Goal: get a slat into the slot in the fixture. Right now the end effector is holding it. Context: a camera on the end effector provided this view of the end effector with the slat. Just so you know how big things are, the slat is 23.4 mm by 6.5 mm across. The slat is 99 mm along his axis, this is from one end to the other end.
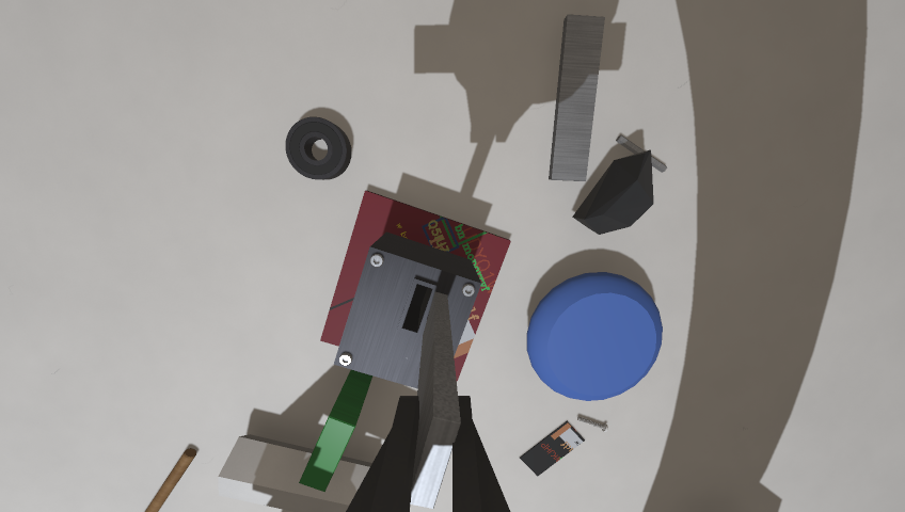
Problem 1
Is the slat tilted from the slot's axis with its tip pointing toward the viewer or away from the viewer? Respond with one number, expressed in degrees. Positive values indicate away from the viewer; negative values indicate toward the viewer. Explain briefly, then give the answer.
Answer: Tip at (435, 314)
50 mm back along its center line: (434, 362)
If it were straight, that would be at (433, 364)
The difference has a component of 1.7 px toward the viewer
At about 2.52 px/mm, that's 1.7 / 2.52 = 0.7 mm
Its back end leans asin(0.7 / 50) = 1° that way, so its tip points away from the viewer
=> 1

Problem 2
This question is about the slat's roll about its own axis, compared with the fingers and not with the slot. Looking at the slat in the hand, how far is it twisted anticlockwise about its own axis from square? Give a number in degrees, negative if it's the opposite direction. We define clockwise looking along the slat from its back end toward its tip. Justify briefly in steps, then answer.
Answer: Across its tip, its midline runs from (428, 313) to (441, 316)
Square in the fingers, that would run from (428, 314) to (441, 314)
So it's rolled about 16° clockwise
=> -16

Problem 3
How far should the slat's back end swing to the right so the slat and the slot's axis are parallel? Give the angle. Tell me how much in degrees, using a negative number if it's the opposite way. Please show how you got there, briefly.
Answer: Tip at (435, 314)
50 mm back along its center line: (434, 362)
If it were straight, that would be at (433, 364)
The difference has a component of 0.5 px to the right
At about 2.73 px/mm, that's 0.5 / 2.73 = 0.2 mm
Its back end leans asin(0.2 / 50) = 0° that way
=> 0

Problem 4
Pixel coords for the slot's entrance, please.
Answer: (417, 308)

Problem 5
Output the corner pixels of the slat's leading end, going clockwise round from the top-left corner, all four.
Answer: (434, 291), (447, 294), (435, 337), (422, 334)

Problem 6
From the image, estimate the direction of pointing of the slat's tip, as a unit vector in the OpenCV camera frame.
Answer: [-0.04, -0.18, 0.98]

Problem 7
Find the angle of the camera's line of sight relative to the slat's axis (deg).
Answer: 20 degrees

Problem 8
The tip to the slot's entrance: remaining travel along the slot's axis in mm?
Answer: 5.6 mm

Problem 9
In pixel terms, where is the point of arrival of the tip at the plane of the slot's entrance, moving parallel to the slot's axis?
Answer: (435, 310)
